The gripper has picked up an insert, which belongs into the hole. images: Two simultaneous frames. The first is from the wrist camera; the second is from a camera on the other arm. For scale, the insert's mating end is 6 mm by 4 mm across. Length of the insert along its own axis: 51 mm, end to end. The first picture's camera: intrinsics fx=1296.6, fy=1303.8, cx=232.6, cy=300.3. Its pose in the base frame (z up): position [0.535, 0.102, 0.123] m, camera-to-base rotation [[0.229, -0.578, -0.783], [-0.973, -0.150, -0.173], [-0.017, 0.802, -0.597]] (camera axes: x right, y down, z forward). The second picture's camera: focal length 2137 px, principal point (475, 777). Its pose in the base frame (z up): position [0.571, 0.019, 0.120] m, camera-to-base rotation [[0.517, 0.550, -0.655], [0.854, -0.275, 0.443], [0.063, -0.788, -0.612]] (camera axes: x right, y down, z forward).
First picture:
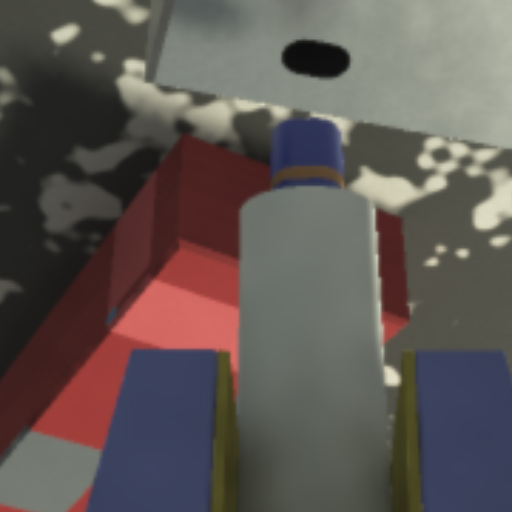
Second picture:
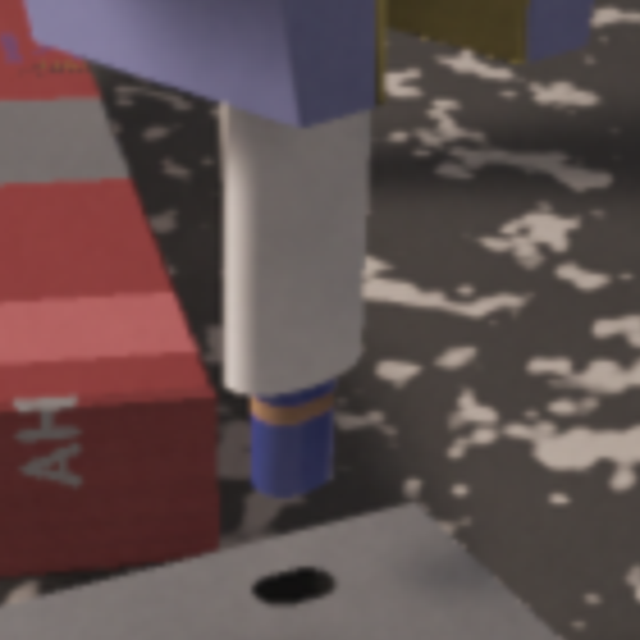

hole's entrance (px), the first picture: (315, 59)
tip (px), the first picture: (306, 133)
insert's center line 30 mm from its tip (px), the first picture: (312, 439)
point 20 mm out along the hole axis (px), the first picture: (321, 236)
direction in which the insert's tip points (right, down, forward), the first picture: [0.02, -0.80, 0.60]
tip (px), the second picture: (292, 478)
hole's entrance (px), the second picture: (294, 586)
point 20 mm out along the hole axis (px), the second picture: (298, 322)
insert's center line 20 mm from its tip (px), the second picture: (297, 198)
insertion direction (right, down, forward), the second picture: [-0.06, 0.79, 0.61]
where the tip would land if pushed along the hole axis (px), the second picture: (291, 573)
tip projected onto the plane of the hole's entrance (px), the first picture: (304, 71)
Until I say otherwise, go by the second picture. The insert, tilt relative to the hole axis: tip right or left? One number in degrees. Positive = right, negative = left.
0
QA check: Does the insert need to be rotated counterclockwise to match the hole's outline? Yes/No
No
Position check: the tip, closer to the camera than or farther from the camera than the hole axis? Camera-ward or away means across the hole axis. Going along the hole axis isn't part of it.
farther
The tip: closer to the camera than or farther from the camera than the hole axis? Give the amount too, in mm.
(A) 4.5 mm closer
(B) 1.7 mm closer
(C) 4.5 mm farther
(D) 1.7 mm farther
D
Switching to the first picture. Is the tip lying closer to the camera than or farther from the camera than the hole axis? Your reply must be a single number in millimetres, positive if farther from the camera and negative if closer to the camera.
1.4
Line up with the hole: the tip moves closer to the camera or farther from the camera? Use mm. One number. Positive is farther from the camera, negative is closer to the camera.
-1.4
